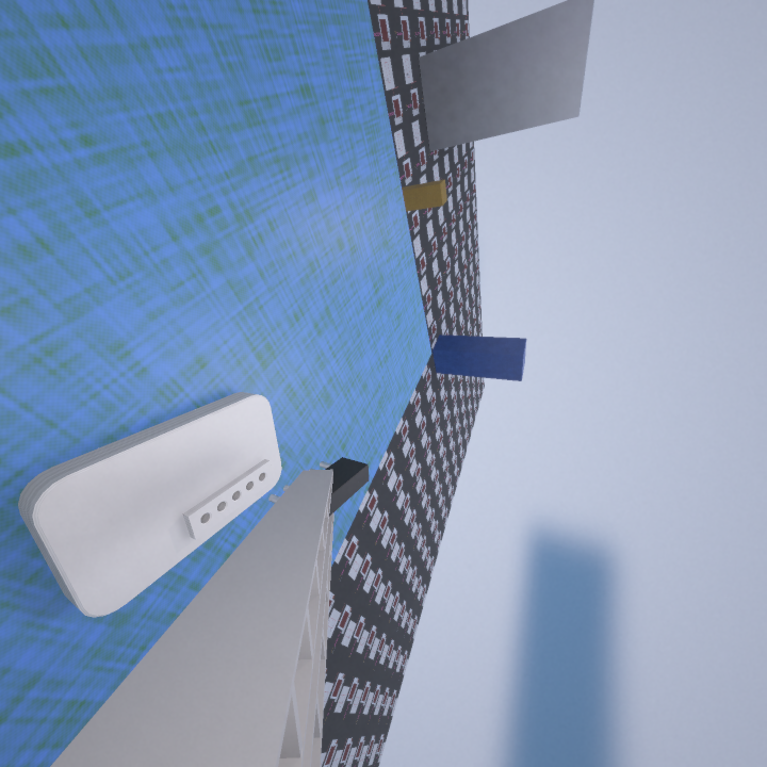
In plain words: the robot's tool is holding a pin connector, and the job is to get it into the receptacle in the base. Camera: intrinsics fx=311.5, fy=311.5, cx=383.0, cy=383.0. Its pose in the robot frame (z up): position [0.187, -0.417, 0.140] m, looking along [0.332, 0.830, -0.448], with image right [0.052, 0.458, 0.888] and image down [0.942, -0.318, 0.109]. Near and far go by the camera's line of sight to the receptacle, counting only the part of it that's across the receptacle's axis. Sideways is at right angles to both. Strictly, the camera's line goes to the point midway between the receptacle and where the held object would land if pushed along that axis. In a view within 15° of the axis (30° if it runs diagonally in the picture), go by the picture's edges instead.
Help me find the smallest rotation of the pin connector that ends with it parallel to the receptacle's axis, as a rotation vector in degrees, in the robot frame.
[-3, 2, 0]
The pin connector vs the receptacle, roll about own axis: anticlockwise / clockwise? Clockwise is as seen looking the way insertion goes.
Clockwise
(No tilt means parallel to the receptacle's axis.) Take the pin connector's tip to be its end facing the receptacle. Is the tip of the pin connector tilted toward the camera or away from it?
away
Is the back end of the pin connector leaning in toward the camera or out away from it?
toward
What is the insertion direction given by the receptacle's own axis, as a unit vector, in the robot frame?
[0.00, 0.00, -1.00]
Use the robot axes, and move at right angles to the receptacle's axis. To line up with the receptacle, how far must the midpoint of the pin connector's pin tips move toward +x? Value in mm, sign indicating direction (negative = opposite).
+6.7
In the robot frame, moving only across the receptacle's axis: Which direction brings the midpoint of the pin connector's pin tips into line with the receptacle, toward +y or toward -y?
-y
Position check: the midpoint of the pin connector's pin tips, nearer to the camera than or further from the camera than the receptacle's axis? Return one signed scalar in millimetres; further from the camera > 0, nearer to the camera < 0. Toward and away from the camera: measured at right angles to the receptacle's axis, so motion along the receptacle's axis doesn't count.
+5.1
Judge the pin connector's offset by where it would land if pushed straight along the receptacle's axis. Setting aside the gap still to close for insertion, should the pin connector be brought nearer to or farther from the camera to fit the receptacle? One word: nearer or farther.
nearer
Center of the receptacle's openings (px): [236, 496]
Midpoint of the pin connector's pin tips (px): [298, 479]
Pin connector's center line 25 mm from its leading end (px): [340, 494]
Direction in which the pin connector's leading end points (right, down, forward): [-0.86, -0.10, 0.50]
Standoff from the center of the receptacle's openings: 26.5 mm
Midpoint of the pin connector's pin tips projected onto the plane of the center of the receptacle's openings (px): [259, 466]
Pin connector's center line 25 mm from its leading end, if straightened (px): [342, 493]
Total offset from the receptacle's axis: 16.8 mm
